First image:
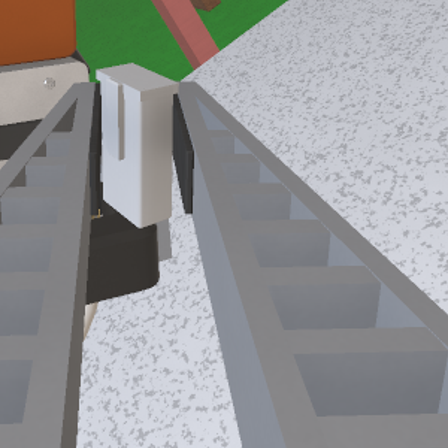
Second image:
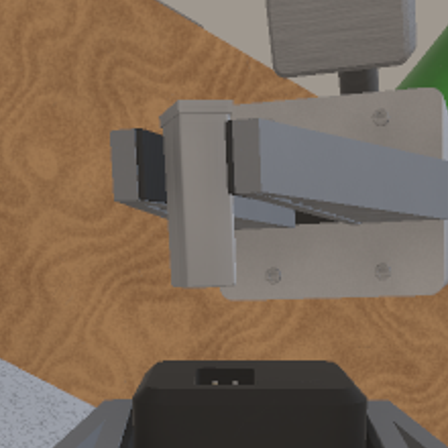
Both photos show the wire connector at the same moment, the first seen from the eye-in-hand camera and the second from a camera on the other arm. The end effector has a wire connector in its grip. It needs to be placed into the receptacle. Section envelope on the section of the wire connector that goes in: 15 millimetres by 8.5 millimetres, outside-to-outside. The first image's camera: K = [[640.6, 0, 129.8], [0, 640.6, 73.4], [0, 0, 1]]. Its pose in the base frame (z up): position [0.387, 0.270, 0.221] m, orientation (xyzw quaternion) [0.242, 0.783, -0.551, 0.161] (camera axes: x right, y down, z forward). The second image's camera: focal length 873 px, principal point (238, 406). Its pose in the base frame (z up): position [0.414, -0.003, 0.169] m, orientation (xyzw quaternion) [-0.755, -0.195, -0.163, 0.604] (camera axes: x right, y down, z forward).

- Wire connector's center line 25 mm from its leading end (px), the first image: (136, 98)
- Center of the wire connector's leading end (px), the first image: (136, 208)
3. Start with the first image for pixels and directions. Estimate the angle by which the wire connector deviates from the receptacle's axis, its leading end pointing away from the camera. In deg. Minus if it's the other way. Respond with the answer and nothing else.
+1
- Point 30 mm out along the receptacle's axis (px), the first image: (81, 92)
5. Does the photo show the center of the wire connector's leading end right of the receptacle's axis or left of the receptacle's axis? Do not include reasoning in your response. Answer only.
Right
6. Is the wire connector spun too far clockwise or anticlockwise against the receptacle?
anticlockwise
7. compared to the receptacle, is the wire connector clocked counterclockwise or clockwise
counterclockwise
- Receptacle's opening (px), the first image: (90, 203)
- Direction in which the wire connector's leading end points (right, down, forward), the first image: [0.00, 0.95, 0.30]
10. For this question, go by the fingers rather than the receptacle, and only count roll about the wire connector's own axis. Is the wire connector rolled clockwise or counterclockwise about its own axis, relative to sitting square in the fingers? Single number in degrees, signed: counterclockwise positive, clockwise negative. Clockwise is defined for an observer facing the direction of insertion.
+32
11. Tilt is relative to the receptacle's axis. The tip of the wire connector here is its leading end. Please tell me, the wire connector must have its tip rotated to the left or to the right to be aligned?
To the right.
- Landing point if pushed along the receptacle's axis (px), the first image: (139, 254)
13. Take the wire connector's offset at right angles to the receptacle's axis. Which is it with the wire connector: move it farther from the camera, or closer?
Move it farther from the camera, 25.2 mm.
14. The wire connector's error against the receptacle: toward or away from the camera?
Toward
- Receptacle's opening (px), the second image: (225, 376)
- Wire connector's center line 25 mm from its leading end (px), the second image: (195, 138)
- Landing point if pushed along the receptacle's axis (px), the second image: (203, 351)
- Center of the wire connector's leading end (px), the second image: (202, 286)
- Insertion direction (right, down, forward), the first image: [0.06, 0.95, 0.29]
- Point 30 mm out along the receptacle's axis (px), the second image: (225, 164)
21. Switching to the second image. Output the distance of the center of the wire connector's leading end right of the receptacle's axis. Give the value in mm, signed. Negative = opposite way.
-3.6
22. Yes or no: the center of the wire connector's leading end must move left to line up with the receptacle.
No
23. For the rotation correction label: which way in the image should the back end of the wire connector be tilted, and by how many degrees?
Right, 3°
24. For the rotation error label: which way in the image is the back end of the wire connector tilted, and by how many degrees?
Left, 3°
